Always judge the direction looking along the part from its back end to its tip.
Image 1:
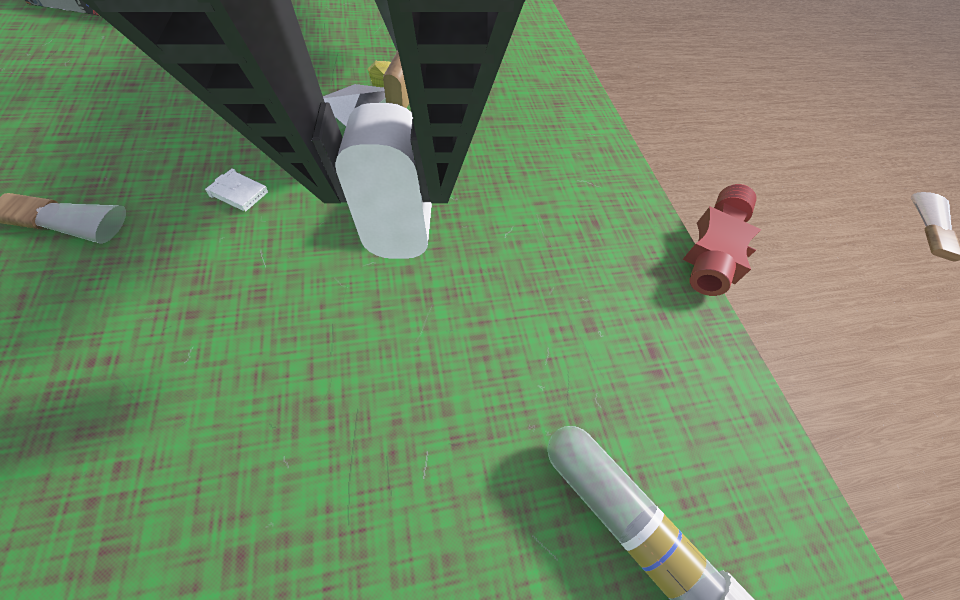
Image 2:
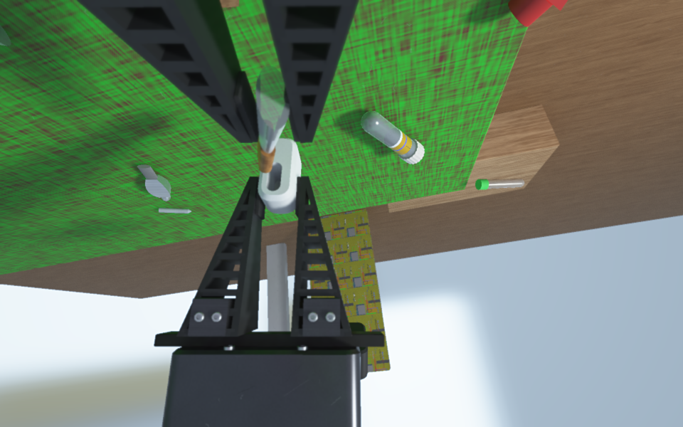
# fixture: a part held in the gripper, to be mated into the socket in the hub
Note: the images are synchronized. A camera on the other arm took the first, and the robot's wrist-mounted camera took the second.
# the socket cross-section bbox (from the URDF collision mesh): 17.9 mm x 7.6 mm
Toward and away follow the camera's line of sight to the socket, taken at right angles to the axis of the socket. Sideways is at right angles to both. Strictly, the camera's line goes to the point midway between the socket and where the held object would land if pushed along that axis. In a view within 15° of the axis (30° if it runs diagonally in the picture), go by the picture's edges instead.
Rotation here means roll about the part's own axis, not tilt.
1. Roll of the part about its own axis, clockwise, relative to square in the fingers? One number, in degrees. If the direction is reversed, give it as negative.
-7

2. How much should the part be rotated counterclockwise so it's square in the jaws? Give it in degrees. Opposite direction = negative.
-7
